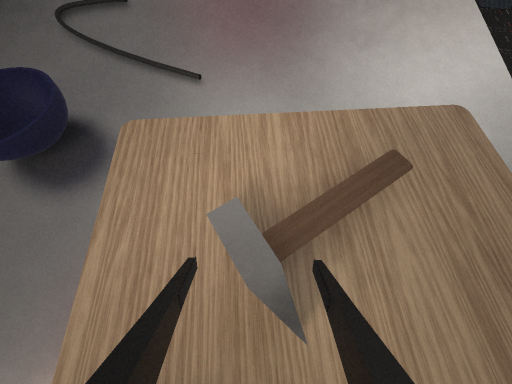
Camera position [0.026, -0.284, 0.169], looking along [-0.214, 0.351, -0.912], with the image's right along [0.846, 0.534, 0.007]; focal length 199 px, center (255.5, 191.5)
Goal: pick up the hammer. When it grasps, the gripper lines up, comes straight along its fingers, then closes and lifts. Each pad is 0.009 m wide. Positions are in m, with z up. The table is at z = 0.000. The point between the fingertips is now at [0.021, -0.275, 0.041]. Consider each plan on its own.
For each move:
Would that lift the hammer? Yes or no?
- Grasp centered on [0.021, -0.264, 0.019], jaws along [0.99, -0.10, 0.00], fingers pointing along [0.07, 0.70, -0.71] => No
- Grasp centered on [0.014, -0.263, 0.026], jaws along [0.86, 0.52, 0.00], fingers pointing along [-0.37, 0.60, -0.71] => No
